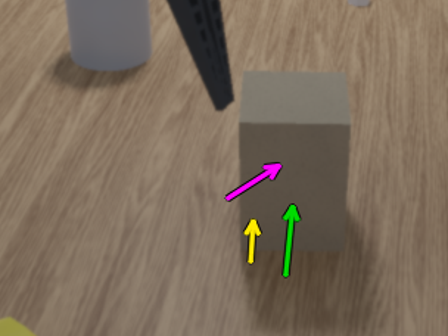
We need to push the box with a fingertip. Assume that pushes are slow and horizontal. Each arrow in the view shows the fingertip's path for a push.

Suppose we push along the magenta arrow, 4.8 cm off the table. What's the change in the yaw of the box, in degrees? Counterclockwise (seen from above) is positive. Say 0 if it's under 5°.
-6
